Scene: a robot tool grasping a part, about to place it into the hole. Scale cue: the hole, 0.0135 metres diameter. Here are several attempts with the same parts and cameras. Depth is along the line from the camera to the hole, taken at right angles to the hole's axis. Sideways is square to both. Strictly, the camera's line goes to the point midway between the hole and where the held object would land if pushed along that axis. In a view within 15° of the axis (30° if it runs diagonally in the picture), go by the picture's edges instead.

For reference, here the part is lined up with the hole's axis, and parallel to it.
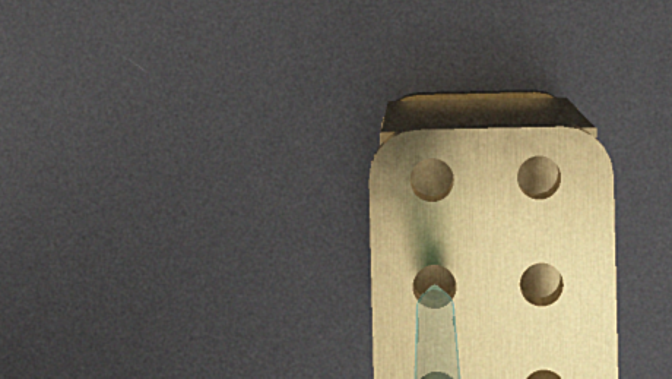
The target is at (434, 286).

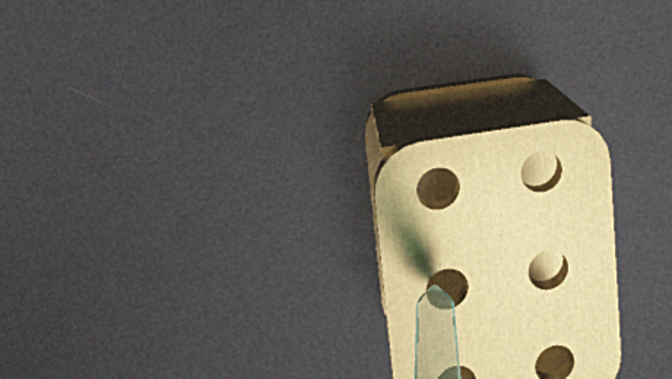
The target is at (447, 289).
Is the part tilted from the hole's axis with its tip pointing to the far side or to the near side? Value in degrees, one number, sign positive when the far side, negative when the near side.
7.7

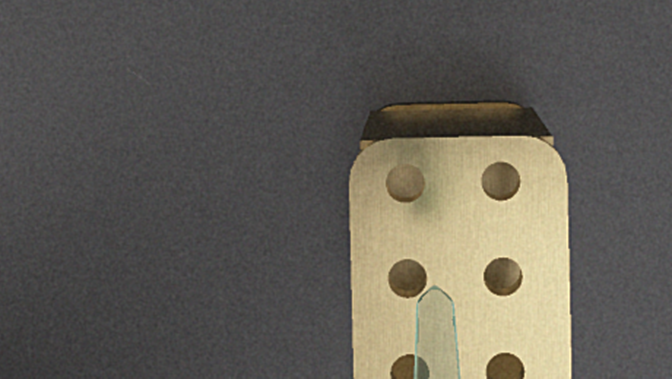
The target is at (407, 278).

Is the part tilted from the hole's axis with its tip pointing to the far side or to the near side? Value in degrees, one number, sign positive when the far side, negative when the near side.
0.0

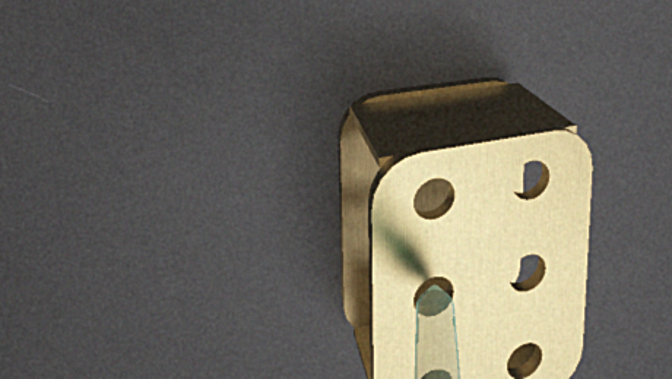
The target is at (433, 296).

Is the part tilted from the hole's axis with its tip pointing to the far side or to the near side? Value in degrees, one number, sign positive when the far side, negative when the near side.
16.6

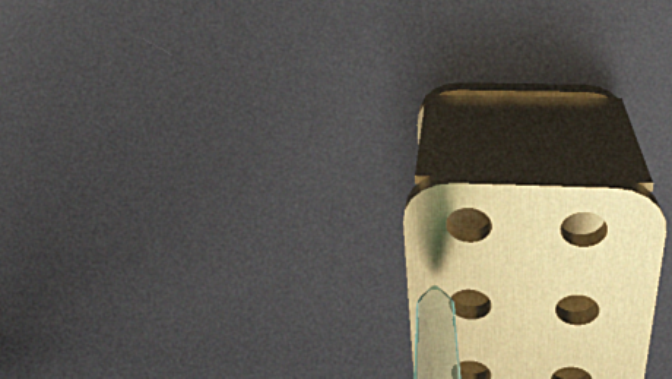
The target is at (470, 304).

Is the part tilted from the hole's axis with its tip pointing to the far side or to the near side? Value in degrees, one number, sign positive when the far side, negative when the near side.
22.2

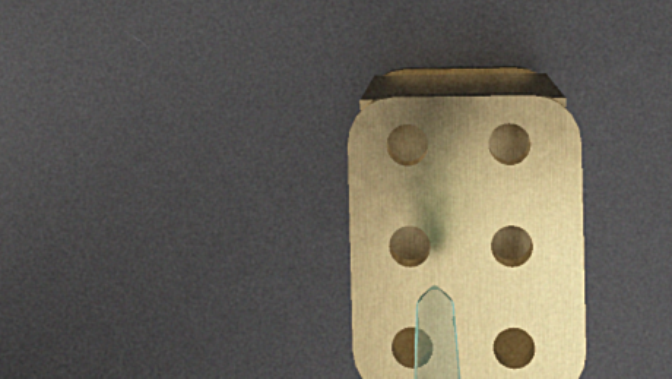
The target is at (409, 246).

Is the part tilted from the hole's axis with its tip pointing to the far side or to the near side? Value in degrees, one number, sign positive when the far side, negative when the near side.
0.3
